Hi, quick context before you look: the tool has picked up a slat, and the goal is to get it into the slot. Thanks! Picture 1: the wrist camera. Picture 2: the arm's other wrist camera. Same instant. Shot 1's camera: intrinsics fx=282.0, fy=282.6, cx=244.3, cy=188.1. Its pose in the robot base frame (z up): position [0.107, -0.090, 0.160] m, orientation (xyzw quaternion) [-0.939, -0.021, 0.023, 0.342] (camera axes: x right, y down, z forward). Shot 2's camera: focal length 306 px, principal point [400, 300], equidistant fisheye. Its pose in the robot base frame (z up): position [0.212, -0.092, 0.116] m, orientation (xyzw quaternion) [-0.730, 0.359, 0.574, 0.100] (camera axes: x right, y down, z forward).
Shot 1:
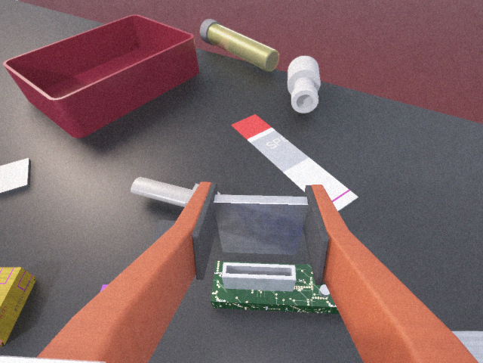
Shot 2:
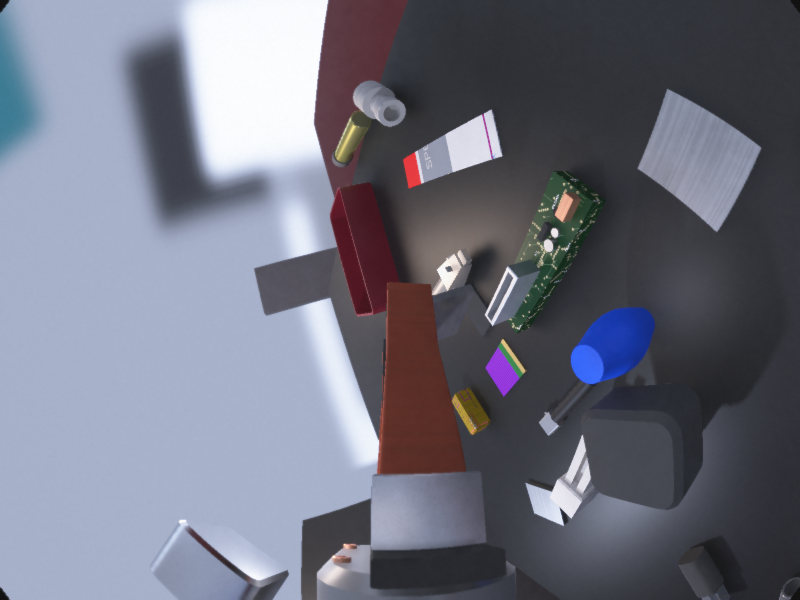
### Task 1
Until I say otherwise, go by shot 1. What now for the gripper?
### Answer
It's lined up and straight, so guide it straight in.
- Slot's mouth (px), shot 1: [258, 270]
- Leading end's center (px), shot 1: [259, 250]
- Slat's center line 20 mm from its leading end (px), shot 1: [259, 225]
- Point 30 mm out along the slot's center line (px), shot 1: [259, 240]
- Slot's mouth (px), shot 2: [499, 298]
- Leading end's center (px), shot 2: [463, 310]
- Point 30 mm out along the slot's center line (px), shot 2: [447, 316]
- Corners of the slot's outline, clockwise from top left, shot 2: [508, 271], [513, 277], [491, 321], [487, 315]
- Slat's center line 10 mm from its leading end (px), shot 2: [444, 317]
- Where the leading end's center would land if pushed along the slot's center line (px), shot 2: [499, 298]
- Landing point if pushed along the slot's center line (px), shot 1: [258, 270]
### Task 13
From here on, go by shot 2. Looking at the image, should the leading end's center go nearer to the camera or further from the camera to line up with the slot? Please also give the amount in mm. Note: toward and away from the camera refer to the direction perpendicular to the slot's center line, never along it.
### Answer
0.0 mm
